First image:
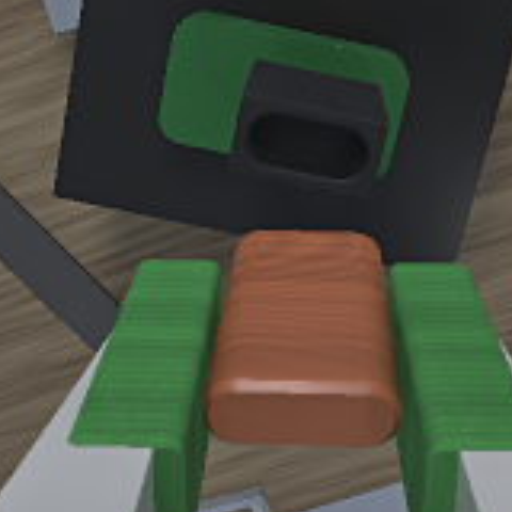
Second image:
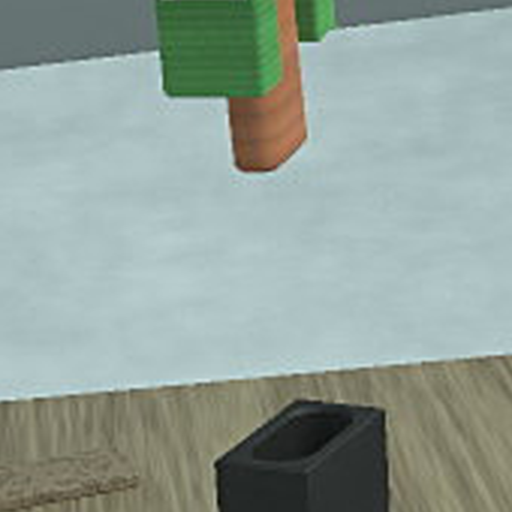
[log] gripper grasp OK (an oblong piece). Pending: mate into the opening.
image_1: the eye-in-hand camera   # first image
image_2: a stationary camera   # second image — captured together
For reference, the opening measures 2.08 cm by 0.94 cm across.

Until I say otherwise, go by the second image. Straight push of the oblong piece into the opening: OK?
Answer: No. Swing the oblong piece's tail end 2° to the right, pivoting on its tip. Roll it 11° clockwise, as seen from its tail end. Shift the oblong piece 1.6 mm to the right. Then guide it straight in.
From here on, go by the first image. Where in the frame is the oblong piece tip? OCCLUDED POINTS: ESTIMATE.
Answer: (308, 253)
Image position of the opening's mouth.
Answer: (307, 148)
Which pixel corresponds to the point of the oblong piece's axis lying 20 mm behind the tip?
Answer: (304, 341)
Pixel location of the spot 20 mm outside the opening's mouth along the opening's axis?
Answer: (304, 188)
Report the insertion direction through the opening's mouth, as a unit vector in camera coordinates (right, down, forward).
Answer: [0.02, -0.24, 0.97]
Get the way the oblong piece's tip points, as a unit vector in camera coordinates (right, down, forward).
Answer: [0.01, -0.28, 0.96]
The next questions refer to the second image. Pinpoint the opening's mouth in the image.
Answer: (301, 433)
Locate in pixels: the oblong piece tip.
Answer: (271, 156)
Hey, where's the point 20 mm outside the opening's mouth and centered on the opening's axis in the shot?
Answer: (292, 297)
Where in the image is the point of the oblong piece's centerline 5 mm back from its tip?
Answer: (268, 120)
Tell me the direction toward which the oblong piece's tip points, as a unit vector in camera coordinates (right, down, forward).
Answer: [0.10, 0.94, 0.31]
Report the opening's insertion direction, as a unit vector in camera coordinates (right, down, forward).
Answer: [0.06, 0.95, 0.32]
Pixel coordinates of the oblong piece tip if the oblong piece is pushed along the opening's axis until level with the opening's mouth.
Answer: (290, 435)
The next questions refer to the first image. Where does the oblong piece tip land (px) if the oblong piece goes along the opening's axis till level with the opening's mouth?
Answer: (313, 155)
